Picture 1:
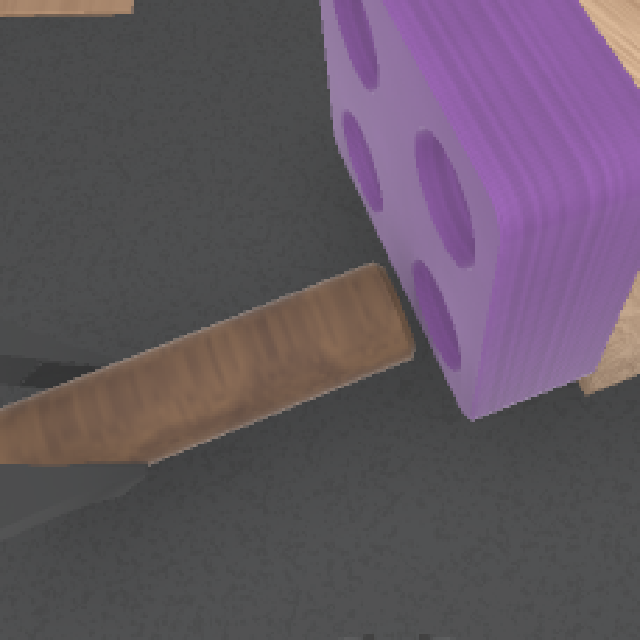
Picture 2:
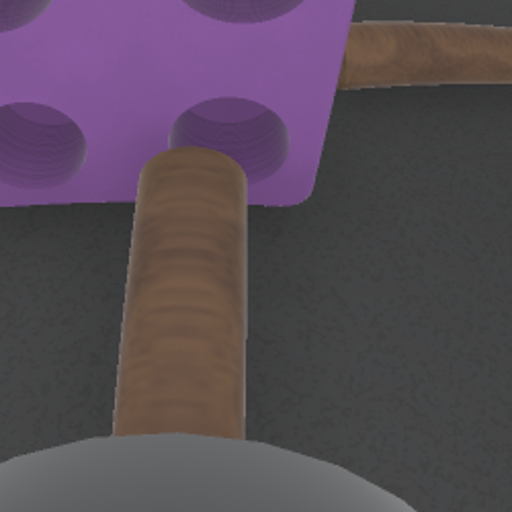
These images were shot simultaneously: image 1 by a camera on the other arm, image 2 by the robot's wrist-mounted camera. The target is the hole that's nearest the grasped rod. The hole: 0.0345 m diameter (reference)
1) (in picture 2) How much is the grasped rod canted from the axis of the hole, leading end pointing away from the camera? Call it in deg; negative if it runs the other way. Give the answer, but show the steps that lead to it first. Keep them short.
Leading end at [193, 178]
50 mm back along its center line: [184, 329]
If it were straight, that would be at [187, 318]
The difference has a component of 11.8 px further from the camera
At about 2.32 px/mm, that's 11.8 / 2.32 = 5.1 mm
Its back end leans asin(5.1 / 50) = 6° that way, so its leading end points nearer to the camera
Answer: -6
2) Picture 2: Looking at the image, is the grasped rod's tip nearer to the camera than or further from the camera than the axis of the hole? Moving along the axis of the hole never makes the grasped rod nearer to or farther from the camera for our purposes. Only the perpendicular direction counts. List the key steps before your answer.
Picture 2: leading end at [193, 178], hole at [229, 145]
Picture 1: leading end at [398, 307], hole at [436, 315]
Let g be the gap along the axis, d the offset away from picture 2's camera, and s the offset to the right in picture 2
s ≈ -9.9 mm
In picture 2 it looks 9.6 mm out along the axis: 0.62 g + 0.78 d + 0.03 s = 9.6
In picture 1 it looks 9.5 mm out along the axis: 0.98 g + 0.19 d - 0.09 s = 9.5
Solving: g = 7.5 mm, d = 6.7 mm
Answer: further
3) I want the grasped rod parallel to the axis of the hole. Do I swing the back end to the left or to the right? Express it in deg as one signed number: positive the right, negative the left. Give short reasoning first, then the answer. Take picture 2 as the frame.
Leading end at [193, 178]
50 mm back along its center line: [184, 329]
If it were straight, that would be at [187, 318]
The difference has a component of 3.7 px to the left
At about 4.16 px/mm, that's 3.7 / 4.16 = 0.9 mm
Its back end leans asin(0.9 / 50) = 1° that way, so its leading end points to the right
Answer: 1
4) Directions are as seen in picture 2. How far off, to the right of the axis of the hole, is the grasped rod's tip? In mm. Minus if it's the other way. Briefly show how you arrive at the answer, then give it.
Leading end at [193, 178], hole at [229, 145]
Gap along the axis ≈ 7.5 mm
Pushed straight in, it lands at [193, 162]
Its miss has a component of 34.8 px to the left
Scale that way ≈ 3.5 px/mm
Offset = 34.8 / 3.5 = 9.9 mm
Answer: -9.9
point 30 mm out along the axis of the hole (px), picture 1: [336, 352]
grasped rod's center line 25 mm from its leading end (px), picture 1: [318, 339]
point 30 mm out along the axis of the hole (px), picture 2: [229, 217]
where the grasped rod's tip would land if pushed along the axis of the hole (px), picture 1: [422, 299]
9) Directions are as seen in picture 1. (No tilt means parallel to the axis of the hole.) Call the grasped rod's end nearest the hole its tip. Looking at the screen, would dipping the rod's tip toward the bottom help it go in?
Yes
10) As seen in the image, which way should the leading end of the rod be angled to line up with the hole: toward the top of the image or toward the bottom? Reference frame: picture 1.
bottom
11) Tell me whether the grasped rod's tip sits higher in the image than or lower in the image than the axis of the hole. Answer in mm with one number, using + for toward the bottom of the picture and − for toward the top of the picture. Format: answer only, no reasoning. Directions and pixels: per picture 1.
-5.8
